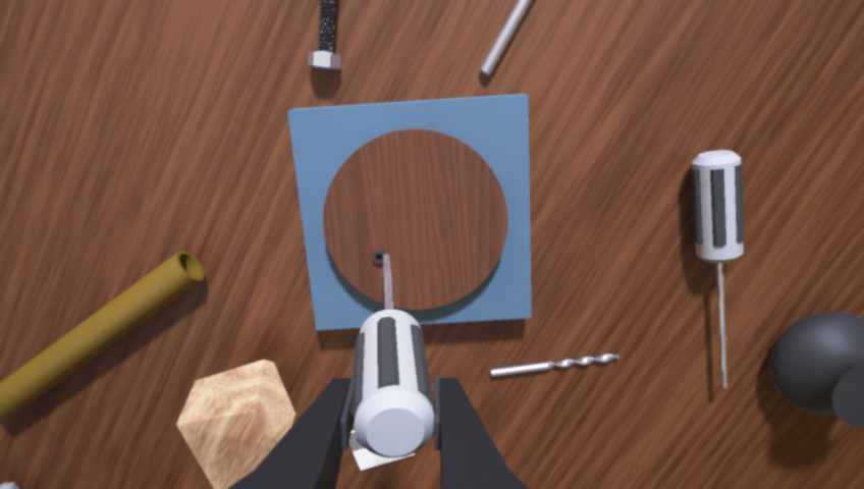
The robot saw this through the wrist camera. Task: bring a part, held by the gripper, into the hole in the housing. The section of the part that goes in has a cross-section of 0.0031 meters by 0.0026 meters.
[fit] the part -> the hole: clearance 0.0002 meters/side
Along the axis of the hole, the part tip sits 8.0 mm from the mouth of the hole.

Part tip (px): x=386, y=256
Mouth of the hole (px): x=379, y=257
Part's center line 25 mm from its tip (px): x=387, y=278
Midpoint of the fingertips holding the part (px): x=395, y=389
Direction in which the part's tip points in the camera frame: [-0.09, -0.34, 0.94]
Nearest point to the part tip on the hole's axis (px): x=377, y=263
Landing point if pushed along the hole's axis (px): x=387, y=251
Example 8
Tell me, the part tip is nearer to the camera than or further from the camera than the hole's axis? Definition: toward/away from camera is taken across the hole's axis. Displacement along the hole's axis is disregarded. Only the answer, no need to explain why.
Nearer
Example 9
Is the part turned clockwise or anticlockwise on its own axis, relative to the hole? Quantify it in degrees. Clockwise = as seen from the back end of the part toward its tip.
Unclear from this view: somewhere between 9° clockwise and 29° anticlockwise. A closer look or another angle would help.
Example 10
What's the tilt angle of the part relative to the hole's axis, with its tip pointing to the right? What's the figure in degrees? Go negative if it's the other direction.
-6
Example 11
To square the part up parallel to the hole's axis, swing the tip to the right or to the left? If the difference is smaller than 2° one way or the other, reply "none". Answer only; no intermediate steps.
Right
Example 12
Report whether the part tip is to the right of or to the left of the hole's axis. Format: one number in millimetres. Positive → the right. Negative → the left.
3.1
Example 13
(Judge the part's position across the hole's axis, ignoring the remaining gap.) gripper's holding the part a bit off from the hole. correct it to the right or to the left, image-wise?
to the left
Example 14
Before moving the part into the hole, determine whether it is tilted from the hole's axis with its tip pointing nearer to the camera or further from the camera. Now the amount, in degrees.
2° nearer
